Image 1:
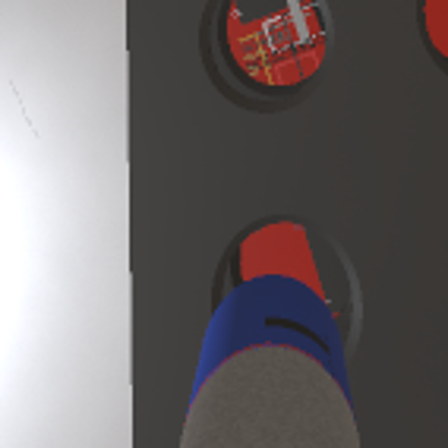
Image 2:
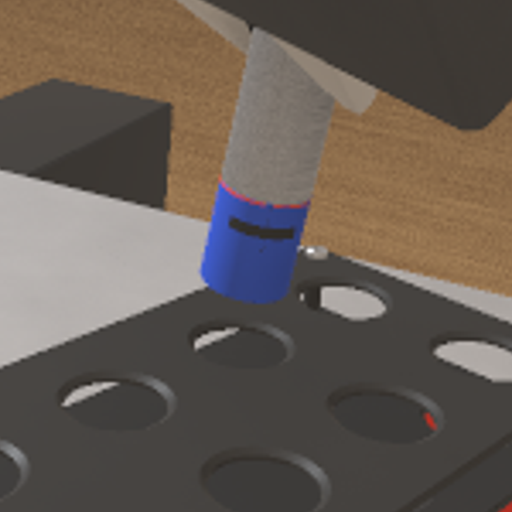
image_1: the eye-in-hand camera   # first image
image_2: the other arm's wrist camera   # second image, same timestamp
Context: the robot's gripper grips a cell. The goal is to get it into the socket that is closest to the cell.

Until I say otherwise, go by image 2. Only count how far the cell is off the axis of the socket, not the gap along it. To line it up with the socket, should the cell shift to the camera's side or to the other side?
the other side
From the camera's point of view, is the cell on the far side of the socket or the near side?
The near side
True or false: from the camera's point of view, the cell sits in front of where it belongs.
True
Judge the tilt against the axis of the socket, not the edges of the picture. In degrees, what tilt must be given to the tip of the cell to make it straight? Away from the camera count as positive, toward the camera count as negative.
-3.1°
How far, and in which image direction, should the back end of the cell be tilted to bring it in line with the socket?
6.9° to the left
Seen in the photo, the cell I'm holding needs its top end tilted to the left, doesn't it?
Yes
